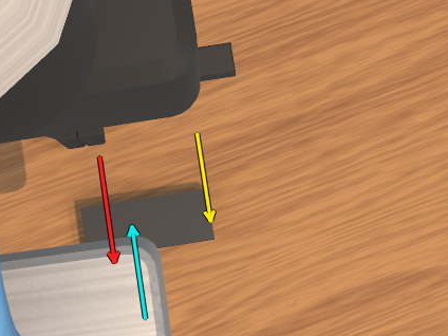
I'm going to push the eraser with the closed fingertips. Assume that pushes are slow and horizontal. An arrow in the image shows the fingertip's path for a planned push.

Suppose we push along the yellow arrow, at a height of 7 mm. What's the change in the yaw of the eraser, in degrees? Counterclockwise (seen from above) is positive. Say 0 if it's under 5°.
-33
